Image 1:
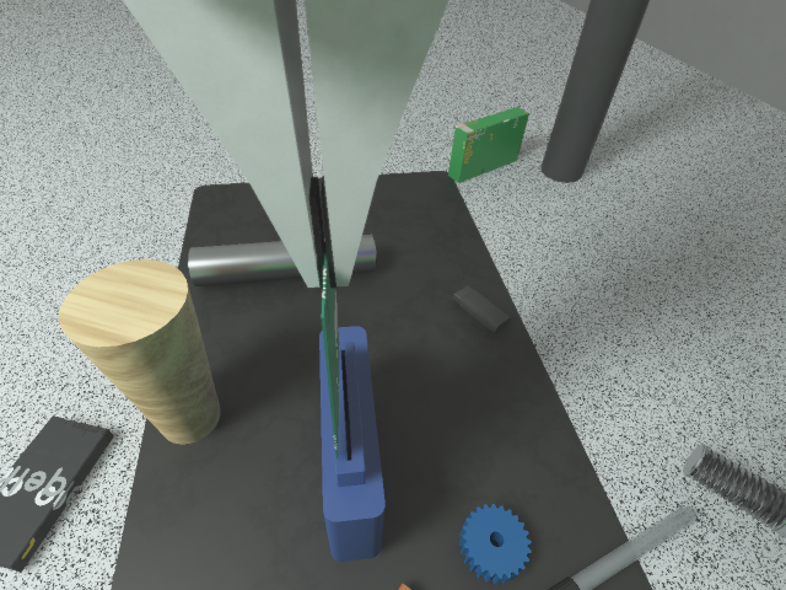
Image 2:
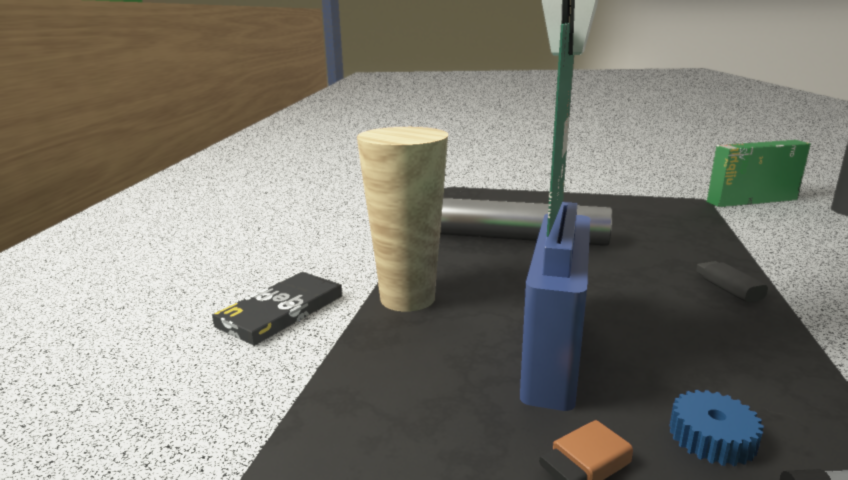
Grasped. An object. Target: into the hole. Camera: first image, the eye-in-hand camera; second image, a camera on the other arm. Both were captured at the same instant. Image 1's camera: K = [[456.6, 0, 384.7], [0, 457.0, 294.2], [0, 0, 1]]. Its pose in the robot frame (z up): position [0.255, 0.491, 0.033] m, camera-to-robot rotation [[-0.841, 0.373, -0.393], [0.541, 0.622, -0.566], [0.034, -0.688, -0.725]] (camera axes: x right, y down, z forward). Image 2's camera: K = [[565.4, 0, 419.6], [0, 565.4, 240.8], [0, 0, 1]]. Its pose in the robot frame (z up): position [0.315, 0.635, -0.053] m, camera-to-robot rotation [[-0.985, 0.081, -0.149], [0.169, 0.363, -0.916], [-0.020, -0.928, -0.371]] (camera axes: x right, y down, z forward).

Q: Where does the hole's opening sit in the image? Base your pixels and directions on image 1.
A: (345, 399)

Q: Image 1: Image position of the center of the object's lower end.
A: (338, 398)

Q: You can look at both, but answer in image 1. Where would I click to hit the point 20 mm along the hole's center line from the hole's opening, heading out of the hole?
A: (344, 374)

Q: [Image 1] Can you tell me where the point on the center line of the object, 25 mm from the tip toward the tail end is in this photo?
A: (335, 365)

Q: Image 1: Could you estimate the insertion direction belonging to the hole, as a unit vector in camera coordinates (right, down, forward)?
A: [-0.03, 0.69, 0.72]

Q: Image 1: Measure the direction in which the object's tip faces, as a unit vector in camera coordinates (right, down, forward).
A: [-0.03, 0.69, 0.72]

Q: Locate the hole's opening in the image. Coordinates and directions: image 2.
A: (562, 222)

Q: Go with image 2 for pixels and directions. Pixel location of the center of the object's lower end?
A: (555, 217)

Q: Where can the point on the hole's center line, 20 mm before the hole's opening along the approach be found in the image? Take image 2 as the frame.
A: (565, 181)

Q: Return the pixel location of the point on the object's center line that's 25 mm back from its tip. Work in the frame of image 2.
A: (559, 165)

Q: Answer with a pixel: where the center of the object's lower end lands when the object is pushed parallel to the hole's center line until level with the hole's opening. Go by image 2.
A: (555, 222)

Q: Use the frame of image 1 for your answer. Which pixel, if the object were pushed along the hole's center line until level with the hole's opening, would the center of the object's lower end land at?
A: (338, 402)

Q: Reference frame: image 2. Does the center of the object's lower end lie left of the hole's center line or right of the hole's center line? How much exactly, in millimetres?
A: 3 mm left

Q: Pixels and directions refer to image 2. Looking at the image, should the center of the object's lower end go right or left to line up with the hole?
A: Right

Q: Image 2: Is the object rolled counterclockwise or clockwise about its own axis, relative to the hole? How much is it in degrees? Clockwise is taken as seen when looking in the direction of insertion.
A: 3.3° clockwise

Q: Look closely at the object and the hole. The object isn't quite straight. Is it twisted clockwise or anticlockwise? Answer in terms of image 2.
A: clockwise

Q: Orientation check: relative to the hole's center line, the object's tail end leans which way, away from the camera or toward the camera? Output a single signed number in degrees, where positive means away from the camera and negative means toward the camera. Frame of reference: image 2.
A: 0.0
